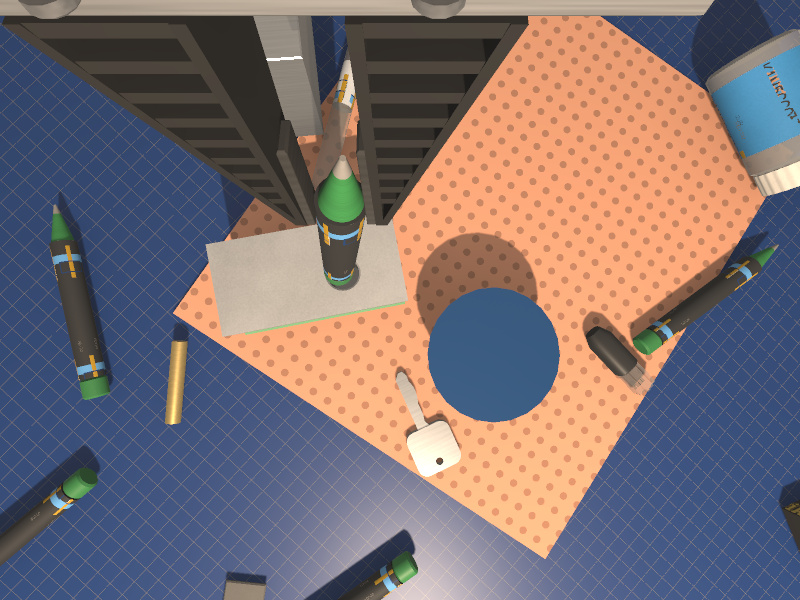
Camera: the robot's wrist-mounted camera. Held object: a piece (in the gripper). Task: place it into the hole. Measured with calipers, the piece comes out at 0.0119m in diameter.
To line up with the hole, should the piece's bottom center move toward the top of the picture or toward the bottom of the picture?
up
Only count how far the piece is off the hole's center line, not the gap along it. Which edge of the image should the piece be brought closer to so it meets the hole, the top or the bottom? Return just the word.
top
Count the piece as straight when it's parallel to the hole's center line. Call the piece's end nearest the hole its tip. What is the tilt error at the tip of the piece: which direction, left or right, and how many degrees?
Left, 5°
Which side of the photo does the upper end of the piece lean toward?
The right.
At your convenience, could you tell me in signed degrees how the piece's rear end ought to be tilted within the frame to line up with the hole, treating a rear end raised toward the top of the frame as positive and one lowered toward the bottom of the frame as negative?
-6°
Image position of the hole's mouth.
(342, 273)
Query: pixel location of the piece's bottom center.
(338, 271)
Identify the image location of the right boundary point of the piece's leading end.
(350, 271)
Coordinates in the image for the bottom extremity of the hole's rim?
(342, 289)
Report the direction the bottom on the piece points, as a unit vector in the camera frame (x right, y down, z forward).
[-0.15, 0.15, 0.98]
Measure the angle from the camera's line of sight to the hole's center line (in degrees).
6
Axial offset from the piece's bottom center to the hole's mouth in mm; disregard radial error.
Hard to tell from nearly end-on: roughly 11 to 31 mm. A side view would help.
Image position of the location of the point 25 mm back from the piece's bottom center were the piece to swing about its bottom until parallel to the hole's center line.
(333, 265)
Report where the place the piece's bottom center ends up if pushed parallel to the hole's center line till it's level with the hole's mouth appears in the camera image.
(341, 274)
